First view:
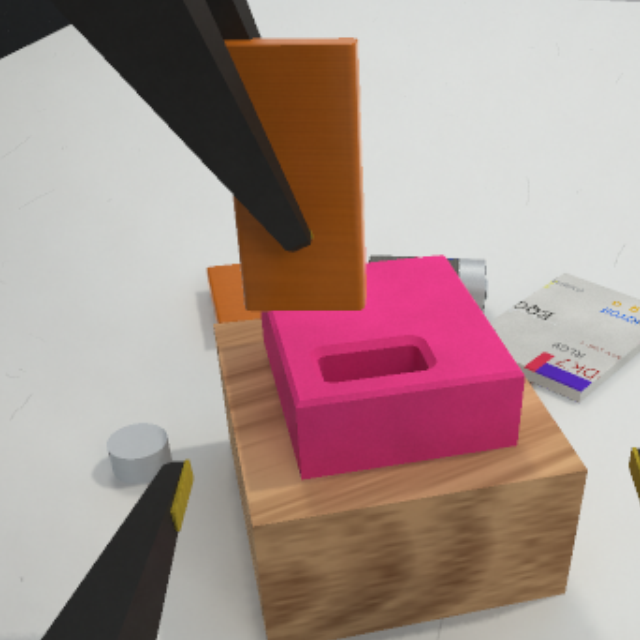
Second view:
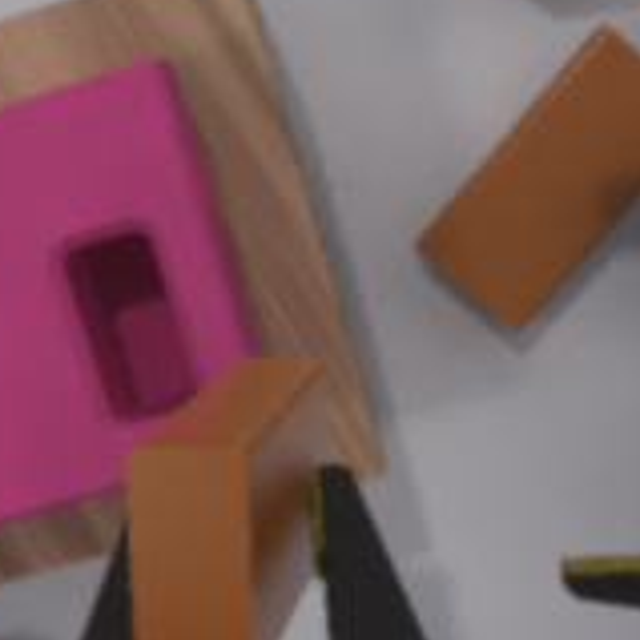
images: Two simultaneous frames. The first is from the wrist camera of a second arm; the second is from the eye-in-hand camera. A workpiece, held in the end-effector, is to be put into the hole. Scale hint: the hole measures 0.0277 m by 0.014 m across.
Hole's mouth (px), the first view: [372, 357]
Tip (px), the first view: [307, 301]
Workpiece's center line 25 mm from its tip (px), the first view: [298, 184]
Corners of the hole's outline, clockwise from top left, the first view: [315, 350], [417, 337], [431, 365], [325, 379]
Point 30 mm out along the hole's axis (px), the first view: [371, 250]
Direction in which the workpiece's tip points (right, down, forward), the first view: [0.01, 0.86, 0.51]
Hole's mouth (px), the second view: [129, 330]
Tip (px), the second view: [282, 455]
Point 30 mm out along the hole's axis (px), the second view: [100, 359]
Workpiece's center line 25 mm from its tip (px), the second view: [245, 505]
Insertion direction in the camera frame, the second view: [0.05, -0.22, 0.97]
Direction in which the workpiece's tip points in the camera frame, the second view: [0.19, -0.25, 0.95]
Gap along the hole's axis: 29 mm
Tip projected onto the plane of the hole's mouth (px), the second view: [287, 415]
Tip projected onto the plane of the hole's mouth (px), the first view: [314, 408]
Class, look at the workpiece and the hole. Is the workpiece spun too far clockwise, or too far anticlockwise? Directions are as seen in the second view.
clockwise
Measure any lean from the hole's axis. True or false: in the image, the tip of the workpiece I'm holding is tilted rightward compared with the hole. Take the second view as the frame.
True
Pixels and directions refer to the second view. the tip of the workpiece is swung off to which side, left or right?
right
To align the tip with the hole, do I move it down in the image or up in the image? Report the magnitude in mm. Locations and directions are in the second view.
13 mm up
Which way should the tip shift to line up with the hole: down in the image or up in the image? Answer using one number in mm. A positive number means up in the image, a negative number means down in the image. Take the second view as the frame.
13
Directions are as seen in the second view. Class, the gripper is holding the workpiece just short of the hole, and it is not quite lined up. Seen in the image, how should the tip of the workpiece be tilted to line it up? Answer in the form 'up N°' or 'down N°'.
down 2°
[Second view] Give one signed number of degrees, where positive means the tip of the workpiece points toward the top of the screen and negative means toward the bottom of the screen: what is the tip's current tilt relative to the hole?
2
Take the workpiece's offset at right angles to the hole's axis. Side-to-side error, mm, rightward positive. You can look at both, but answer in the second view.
24 mm
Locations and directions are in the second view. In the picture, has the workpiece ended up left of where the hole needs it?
No
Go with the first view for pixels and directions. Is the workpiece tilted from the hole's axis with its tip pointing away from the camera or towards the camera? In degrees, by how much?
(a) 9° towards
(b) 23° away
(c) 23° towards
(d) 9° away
a
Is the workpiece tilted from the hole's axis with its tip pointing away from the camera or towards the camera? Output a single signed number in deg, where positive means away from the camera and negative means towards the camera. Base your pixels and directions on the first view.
-9
